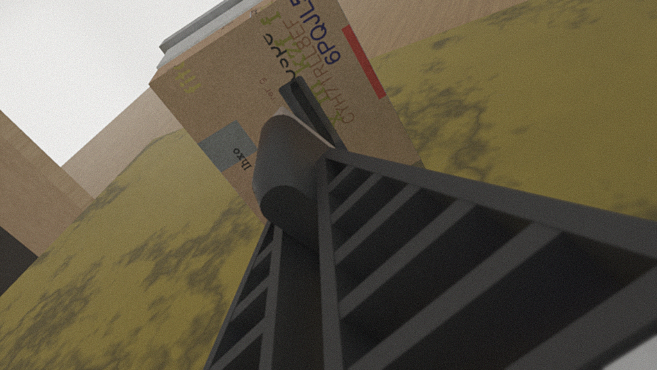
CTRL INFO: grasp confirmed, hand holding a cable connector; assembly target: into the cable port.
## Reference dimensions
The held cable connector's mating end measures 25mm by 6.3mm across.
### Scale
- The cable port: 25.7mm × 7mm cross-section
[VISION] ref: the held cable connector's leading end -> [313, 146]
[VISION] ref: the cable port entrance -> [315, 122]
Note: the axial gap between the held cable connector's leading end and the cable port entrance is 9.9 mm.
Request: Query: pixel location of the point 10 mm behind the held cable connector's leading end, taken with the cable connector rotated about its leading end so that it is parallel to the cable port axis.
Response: [318, 164]
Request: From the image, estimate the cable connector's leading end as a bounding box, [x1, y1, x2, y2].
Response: [265, 104, 359, 183]
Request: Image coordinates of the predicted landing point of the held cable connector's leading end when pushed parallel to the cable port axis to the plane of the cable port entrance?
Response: [309, 130]
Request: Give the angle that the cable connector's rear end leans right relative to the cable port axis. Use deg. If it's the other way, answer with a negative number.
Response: -4
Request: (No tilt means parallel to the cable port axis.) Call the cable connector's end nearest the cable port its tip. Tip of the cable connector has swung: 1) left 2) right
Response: 2
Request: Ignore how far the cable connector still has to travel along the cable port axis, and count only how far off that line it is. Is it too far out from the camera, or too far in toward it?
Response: Too far out from the camera, 1.7 mm.
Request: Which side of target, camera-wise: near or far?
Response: Far.
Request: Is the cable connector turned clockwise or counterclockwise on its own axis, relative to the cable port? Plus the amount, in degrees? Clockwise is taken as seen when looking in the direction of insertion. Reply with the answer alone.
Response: 18 degrees counterclockwise
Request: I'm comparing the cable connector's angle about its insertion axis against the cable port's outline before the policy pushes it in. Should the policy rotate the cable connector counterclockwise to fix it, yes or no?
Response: No.
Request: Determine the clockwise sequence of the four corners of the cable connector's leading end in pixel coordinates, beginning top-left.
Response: [282, 104], [359, 166], [342, 183], [265, 124]
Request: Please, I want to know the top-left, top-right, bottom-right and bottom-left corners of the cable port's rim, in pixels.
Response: [277, 89], [300, 74], [349, 153], [327, 165]
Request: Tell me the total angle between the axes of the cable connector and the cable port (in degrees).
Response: 5
